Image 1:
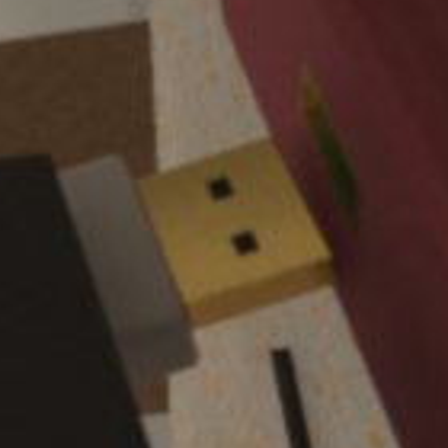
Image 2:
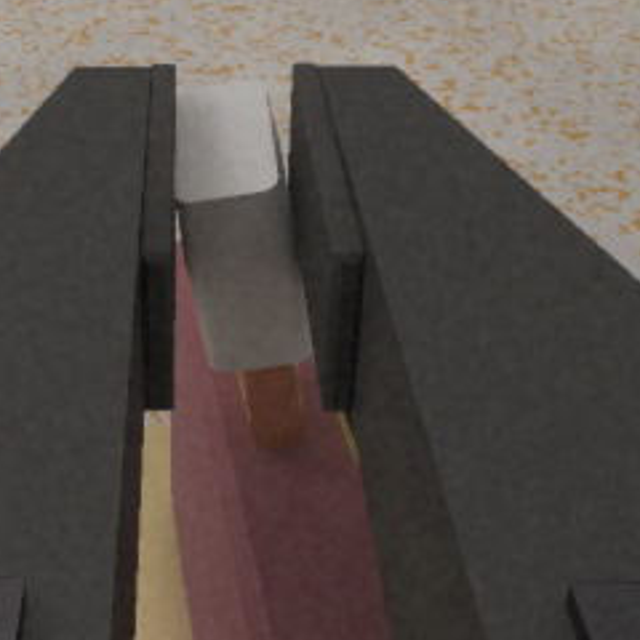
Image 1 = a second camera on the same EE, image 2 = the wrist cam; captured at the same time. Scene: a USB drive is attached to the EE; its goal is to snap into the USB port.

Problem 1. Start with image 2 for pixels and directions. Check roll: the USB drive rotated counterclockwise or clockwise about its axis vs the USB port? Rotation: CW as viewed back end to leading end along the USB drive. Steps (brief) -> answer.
Across its leading end, its midline runs from (251, 399) to (300, 393)
Matched to the USB port, that would run from (252, 402) to (300, 390)
So it's rolled about 8° clockwise
=> Clockwise

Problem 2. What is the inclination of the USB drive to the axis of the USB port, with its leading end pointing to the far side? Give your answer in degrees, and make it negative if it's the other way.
7
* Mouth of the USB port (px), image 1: (330, 148)
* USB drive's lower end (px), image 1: (305, 207)
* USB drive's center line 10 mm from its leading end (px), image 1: (184, 247)
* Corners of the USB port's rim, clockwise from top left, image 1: (306, 69), (360, 187), (356, 231), (303, 113)
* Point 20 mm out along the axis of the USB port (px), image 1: (66, 185)
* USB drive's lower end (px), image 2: (276, 396)
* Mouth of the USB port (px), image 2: (369, 410)
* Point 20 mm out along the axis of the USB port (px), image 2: (386, 224)
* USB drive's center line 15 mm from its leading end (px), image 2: (250, 273)
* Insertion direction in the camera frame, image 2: [0.02, 0.90, 0.44]
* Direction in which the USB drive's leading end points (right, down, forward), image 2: [0.20, 0.83, 0.52]
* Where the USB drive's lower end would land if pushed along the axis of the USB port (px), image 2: (275, 405)
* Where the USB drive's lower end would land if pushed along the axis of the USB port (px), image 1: (319, 205)

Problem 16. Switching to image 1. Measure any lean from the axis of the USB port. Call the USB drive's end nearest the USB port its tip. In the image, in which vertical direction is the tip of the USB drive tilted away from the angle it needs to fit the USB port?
Up

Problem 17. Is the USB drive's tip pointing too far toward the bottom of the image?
No
